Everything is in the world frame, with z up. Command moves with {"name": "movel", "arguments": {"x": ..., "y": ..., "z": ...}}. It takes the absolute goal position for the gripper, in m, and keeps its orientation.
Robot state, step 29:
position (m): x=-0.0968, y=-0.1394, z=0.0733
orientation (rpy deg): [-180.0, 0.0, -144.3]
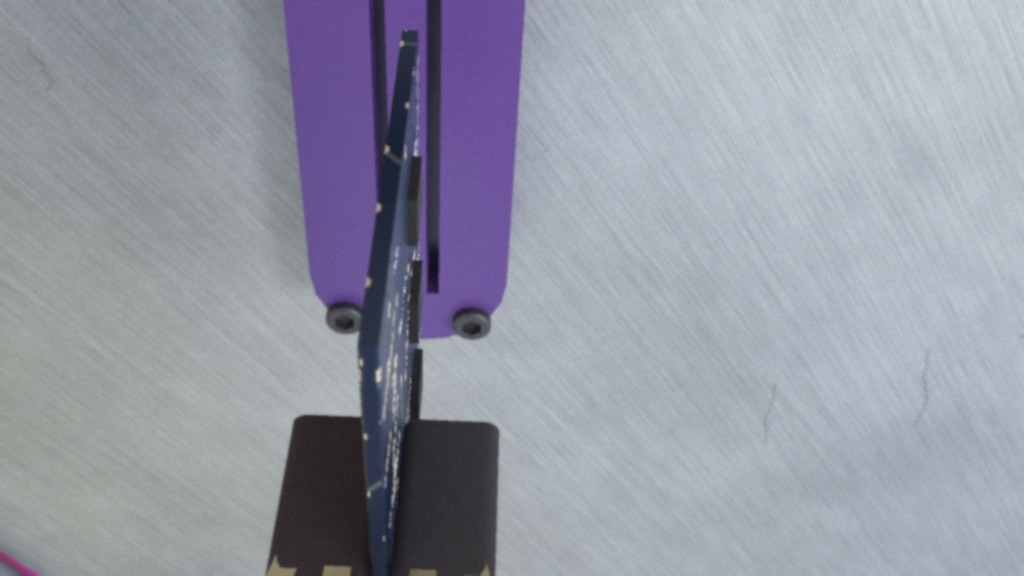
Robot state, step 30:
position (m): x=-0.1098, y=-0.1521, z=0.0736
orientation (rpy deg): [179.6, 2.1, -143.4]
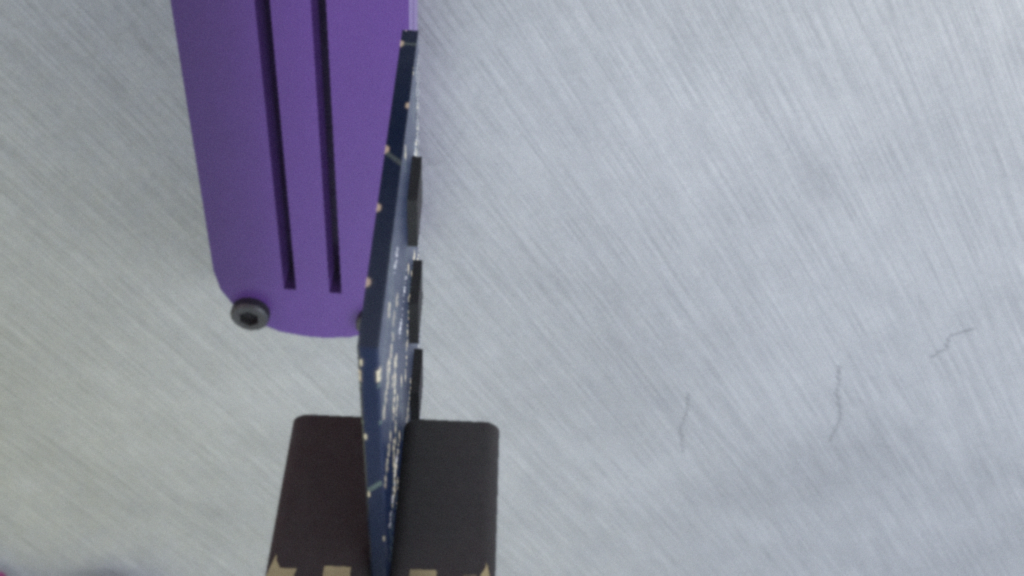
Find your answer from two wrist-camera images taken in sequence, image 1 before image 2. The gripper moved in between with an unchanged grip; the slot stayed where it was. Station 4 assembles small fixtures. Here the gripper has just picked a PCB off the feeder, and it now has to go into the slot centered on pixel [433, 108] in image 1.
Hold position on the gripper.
{"name": "movel", "arguments": {"x": -0.1098, "y": -0.1521, "z": 0.0736}}
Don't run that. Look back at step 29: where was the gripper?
x=-0.0968, y=-0.1394, z=0.0733
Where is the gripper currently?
x=-0.1098, y=-0.1521, z=0.0736
